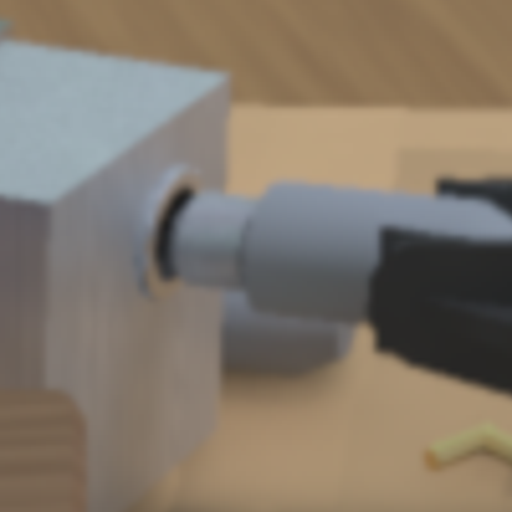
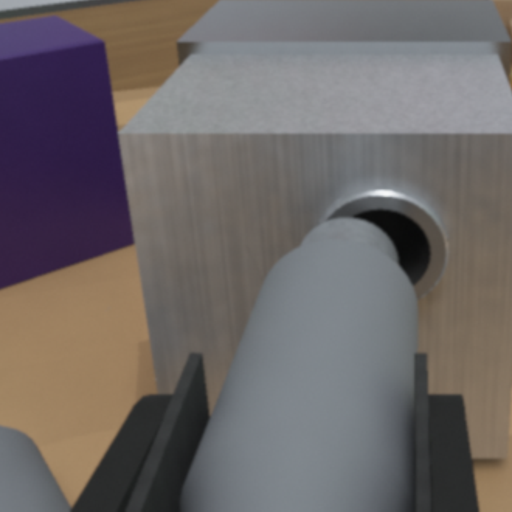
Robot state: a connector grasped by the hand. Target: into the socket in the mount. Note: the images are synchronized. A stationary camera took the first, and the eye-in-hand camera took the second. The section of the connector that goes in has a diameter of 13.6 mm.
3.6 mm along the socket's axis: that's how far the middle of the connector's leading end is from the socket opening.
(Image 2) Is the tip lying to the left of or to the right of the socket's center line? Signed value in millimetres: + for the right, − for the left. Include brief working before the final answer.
Tip at (349, 257), socket at (380, 253)
Gap along the axis ≈ 3.6 mm
Pushed straight in, it lands at (350, 243)
Its miss has a component of 30.8 px to the left
Scale that way ≈ 7.09 px/mm
Offset = 30.8 / 7.09 = 4.3 mm
Answer: -4.3
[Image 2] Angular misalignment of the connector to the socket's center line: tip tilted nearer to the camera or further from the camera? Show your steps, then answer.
Tip at (349, 257)
30 mm back along its center line: (321, 396)
If it were straight, that would be at (327, 410)
The difference has a component of 13.0 px nearer to the camera
At about 7.9 px/mm, that's 13.0 / 7.9 = 1.6 mm
Its tail end leans asin(1.6 / 30) = 3° that way, so its tip points further from the camera
Answer: Further
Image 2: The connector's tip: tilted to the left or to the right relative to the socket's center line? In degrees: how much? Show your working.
Tip at (349, 257)
30 mm back along its center line: (321, 396)
If it were straight, that would be at (327, 410)
The difference has a component of 7.6 px to the left
At about 9.94 px/mm, that's 7.6 / 9.94 = 0.8 mm
Its tail end leans asin(0.8 / 30) = 2° that way, so its tip points to the right
Answer: Right, 2°
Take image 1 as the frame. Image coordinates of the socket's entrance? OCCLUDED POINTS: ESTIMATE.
(176, 233)
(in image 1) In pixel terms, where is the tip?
(185, 237)
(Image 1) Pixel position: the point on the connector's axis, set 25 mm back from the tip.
(341, 254)
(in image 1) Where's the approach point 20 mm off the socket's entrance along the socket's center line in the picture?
(300, 253)
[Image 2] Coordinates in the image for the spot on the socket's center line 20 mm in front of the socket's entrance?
(375, 340)
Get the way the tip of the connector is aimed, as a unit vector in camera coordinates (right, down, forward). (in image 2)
[0.02, -0.33, 0.95]
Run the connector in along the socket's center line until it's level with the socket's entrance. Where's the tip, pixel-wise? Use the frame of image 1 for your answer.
(163, 234)
